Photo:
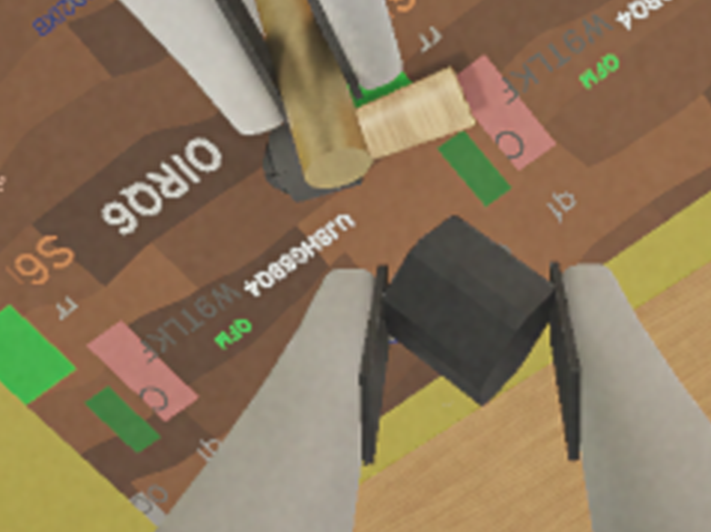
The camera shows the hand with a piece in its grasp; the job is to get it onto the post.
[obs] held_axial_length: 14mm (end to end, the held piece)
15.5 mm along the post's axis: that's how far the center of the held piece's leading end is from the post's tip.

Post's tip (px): (338, 168)
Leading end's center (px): (418, 270)
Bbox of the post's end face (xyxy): [305, 148, 371, 188]
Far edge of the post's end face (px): (344, 184)
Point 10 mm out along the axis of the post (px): (361, 243)
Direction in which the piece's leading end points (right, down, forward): [-0.79, -0.51, 0.34]
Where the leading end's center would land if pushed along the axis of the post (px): (378, 152)
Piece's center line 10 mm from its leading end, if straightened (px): (446, 356)
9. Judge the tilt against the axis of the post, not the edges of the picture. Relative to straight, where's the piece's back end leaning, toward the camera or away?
It's leaning away from the camera.
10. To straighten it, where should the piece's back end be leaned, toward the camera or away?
It should be leaned toward the camera.
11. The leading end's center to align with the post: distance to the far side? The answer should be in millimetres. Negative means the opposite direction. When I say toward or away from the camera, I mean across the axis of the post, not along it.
0.6
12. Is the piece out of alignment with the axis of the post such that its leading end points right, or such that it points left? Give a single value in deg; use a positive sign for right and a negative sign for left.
-33
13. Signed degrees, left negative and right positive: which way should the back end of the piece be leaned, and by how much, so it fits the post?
-33°
